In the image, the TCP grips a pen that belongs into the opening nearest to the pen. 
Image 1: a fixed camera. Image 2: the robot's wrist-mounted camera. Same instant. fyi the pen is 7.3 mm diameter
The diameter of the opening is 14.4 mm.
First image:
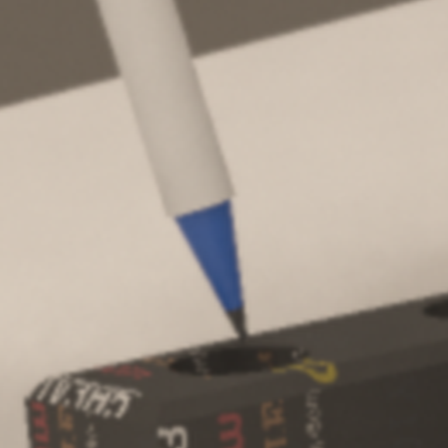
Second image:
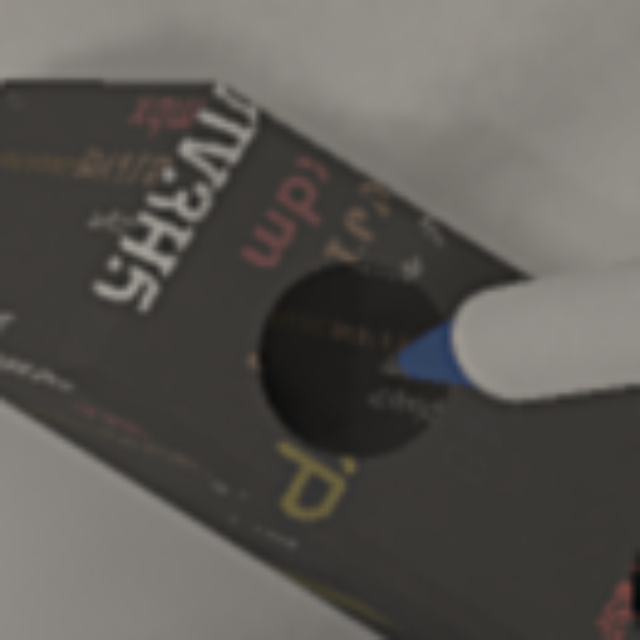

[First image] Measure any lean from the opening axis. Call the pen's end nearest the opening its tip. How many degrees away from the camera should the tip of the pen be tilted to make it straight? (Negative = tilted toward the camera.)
6°

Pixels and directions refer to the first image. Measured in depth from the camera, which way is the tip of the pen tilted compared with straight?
Toward the camera

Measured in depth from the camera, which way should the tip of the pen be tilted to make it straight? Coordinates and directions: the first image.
Away from the camera

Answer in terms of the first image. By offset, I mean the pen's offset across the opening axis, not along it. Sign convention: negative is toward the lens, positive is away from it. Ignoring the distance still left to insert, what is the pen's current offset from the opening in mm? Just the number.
1

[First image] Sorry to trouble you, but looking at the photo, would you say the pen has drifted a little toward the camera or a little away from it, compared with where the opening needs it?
away

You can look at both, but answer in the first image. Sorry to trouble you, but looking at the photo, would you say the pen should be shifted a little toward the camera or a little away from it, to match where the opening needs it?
toward

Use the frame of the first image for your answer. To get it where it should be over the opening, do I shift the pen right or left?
left

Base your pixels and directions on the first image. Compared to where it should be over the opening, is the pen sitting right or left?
right

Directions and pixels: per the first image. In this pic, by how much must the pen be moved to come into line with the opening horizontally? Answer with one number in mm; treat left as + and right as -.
+1 mm

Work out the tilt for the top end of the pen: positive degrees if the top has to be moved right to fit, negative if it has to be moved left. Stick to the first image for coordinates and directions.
+12°

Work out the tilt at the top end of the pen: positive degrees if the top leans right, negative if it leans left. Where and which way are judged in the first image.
-12°

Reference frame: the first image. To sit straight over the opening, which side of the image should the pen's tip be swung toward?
Left
